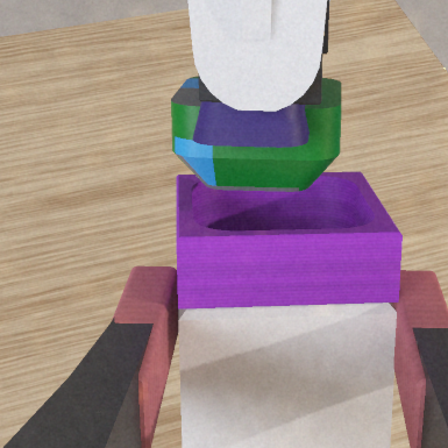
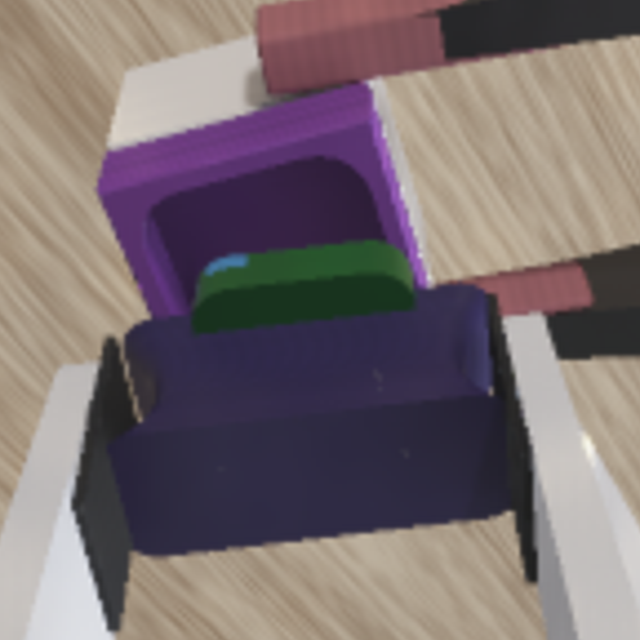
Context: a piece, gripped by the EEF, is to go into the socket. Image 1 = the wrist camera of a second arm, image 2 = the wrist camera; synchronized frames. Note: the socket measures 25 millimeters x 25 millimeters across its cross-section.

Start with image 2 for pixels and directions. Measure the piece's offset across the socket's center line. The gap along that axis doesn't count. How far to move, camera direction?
2.0 mm toward the camera.
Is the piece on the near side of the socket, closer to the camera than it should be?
No
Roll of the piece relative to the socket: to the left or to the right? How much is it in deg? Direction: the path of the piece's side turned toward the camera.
9 degrees right
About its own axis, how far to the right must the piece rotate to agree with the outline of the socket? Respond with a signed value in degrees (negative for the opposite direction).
-9
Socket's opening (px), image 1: (279,200)
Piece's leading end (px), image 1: (259,176)
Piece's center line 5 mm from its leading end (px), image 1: (259,141)
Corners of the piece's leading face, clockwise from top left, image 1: (215,161), (311,164), (308,192), (202,189)
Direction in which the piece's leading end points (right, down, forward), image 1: [-0.01, 0.94, 0.35]
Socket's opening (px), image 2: (278,278)
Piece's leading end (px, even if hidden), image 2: (314,316)
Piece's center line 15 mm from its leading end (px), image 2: (314,393)
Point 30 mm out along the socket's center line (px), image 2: (274,435)
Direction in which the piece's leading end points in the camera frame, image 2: [-0.09, -0.60, 0.80]
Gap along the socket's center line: 4.6 mm
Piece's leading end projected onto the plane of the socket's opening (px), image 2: (313,295)
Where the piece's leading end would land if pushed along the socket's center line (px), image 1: (259,207)
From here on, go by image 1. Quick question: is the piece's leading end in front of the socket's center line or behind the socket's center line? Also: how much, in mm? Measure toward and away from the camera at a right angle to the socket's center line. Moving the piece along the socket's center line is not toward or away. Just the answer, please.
3.3 mm in front
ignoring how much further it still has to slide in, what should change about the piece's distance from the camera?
make it farther
